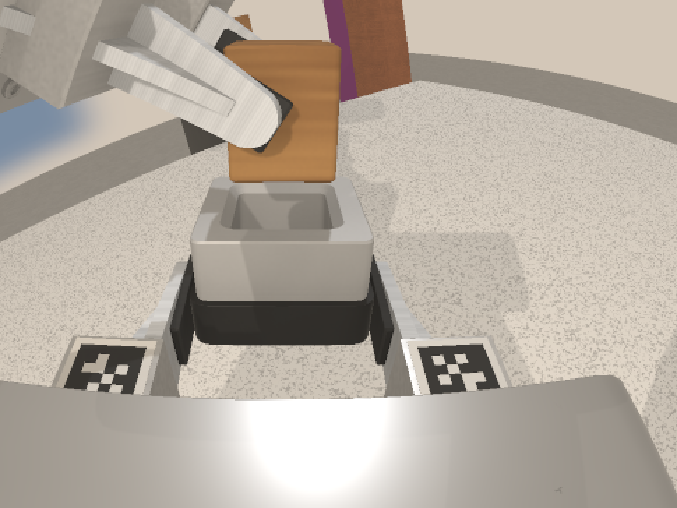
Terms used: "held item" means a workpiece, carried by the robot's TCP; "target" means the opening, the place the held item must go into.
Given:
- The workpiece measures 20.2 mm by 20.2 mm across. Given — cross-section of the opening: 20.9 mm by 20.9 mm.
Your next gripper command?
It's lined up and straight, so push it straight in.

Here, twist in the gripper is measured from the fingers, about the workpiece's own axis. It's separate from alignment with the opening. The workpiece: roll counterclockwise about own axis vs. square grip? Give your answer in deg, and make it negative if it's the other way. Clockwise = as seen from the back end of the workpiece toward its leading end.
13
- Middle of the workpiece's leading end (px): (282, 165)
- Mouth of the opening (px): (281, 203)
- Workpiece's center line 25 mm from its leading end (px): (282, 45)
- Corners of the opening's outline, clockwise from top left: (238, 185), (325, 185), (334, 224), (228, 224)
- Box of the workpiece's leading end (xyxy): [231, 152, 333, 182]
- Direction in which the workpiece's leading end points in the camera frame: [0.00, 0.84, 0.54]
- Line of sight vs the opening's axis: 66°
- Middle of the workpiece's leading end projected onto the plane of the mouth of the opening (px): (282, 203)
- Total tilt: 0°
